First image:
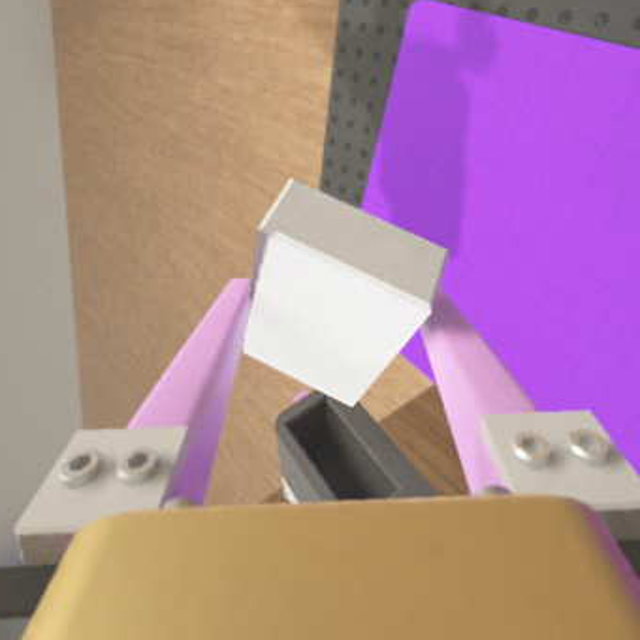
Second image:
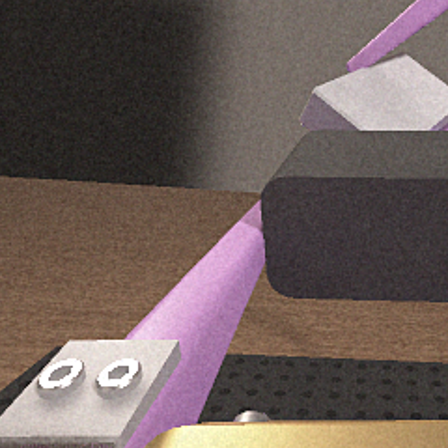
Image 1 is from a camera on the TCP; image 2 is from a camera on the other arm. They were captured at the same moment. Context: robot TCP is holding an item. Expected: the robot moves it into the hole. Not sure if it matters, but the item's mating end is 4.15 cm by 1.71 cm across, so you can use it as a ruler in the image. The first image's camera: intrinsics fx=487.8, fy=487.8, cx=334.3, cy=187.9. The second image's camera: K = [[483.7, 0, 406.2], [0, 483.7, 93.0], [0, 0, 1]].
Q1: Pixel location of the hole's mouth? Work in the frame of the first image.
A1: [339, 454]
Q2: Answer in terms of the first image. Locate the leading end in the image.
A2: [306, 357]
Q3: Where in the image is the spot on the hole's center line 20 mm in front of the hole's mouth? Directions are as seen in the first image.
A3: [338, 422]
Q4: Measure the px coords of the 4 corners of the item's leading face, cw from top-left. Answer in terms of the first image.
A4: [267, 315], [364, 363], [349, 403], [247, 351]
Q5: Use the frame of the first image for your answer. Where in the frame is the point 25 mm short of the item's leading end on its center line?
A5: [318, 331]
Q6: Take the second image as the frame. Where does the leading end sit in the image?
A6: [344, 138]
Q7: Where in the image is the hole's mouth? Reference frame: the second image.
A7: [386, 174]
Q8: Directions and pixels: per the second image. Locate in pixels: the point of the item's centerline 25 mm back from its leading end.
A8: [375, 118]
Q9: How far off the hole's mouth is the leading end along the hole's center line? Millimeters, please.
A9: 34 mm
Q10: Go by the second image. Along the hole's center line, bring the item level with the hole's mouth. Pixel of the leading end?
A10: [325, 175]
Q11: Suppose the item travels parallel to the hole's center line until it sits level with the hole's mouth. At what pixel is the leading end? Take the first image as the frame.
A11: [311, 414]
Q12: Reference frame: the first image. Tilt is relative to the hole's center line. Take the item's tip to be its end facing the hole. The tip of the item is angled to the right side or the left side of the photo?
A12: It is angled to the left side.
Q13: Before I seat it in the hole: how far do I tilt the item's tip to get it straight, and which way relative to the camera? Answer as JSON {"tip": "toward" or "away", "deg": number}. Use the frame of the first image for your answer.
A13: {"tip": "toward", "deg": 20}
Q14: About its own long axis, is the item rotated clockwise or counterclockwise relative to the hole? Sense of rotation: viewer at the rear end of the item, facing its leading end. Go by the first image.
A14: counterclockwise
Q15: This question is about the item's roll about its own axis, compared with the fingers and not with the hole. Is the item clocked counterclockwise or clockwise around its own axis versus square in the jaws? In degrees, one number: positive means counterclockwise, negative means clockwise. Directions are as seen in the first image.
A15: -25
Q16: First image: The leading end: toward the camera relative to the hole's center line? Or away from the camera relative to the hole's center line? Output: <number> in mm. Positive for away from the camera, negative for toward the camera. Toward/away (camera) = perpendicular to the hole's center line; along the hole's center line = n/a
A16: 16
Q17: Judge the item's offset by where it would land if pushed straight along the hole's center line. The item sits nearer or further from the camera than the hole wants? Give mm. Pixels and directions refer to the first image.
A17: Further, 16 mm.
